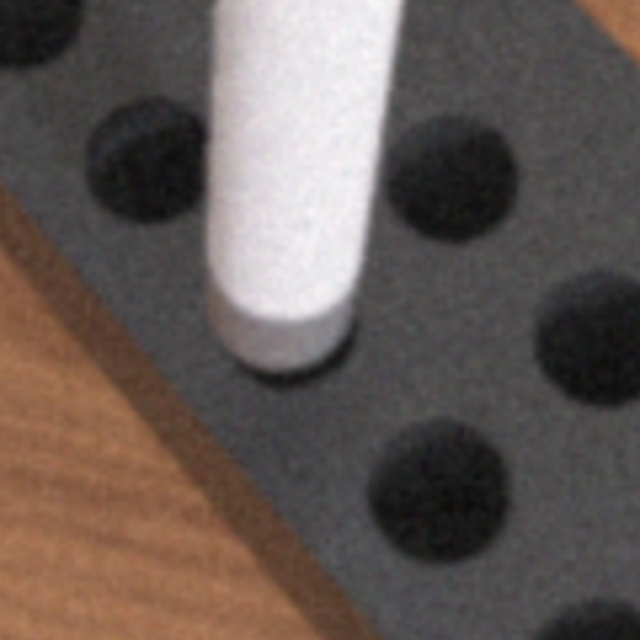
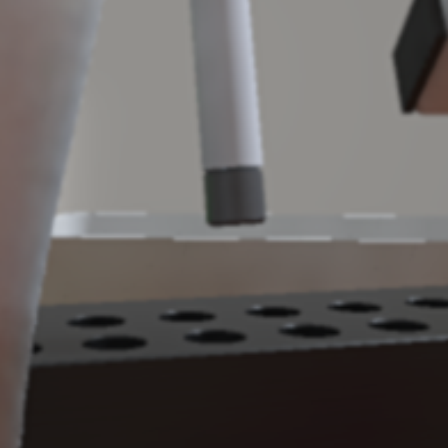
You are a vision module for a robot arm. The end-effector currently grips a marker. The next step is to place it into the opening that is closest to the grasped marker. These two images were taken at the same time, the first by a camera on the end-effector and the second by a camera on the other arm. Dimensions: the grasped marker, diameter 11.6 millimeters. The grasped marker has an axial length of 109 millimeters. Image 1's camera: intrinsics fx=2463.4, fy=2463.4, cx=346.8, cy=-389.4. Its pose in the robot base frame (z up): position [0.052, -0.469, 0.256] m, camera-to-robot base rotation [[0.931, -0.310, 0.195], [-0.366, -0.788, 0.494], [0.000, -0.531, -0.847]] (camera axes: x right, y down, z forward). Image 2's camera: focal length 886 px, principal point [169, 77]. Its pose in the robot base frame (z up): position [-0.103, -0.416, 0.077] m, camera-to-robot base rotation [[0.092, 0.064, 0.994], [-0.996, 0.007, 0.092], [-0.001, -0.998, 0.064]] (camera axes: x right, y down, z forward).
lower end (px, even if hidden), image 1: [278, 301]
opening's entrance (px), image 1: [289, 317]
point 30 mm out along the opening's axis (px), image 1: [281, 206]
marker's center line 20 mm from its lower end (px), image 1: [289, 193]
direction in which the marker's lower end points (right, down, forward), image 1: [-0.06, 0.62, 0.78]
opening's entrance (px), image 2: [214, 336]
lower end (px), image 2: [236, 225]
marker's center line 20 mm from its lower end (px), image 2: [228, 121]
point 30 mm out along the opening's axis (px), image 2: [213, 179]
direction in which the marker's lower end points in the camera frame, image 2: [0.07, 0.98, -0.16]
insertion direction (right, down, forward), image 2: [0.00, 1.00, -0.06]
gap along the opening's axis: 21.3 mm
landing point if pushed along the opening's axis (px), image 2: [237, 339]
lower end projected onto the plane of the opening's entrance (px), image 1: [284, 373]
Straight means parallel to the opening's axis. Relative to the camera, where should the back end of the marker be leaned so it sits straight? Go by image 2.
Toward the camera
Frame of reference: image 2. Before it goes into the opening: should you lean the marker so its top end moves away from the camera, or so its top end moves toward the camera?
toward
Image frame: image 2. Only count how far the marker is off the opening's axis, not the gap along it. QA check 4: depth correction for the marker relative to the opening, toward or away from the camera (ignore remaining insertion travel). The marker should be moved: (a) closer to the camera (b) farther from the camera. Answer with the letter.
b
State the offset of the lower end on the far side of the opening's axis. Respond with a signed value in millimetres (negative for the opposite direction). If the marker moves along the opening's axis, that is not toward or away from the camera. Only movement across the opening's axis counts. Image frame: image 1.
-4.8
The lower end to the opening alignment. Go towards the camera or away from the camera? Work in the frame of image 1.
away
